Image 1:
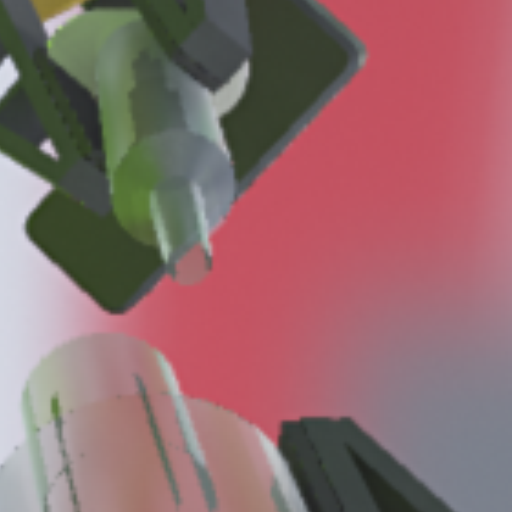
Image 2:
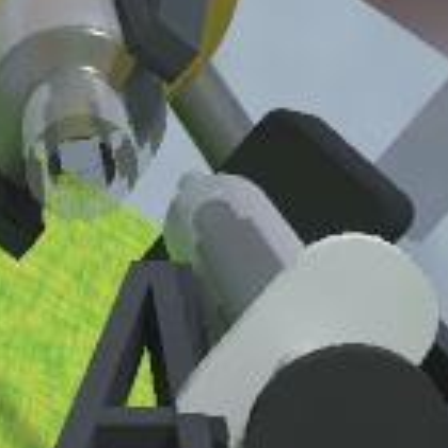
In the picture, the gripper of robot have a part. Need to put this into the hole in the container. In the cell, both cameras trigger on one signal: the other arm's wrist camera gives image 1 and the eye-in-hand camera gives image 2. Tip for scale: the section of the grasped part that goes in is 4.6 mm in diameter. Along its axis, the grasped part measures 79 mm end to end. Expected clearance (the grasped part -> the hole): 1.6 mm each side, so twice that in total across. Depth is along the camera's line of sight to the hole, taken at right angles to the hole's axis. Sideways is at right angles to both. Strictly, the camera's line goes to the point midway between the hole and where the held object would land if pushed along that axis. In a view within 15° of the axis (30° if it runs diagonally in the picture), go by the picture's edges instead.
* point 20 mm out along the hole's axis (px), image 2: [91, 231]
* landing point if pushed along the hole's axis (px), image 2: [188, 169]
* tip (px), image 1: [189, 264]
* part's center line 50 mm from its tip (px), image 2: [272, 316]
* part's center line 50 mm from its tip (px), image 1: [152, 99]
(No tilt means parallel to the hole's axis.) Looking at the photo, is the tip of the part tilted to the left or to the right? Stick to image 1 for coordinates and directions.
To the left.
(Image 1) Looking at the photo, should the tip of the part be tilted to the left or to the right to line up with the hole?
To the right.
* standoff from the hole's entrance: 6 mm
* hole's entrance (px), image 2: [81, 168]
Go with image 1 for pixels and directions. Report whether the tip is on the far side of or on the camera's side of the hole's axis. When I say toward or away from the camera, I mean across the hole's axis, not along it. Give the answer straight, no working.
camera's side
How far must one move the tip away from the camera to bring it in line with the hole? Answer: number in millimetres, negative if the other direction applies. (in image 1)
6
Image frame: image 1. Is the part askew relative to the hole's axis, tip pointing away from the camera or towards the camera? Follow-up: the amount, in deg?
towards, 5.8 deg
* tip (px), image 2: [194, 186]
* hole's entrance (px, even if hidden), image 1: [98, 402]
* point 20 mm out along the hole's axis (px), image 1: [70, 298]
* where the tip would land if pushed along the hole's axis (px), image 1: [202, 294]
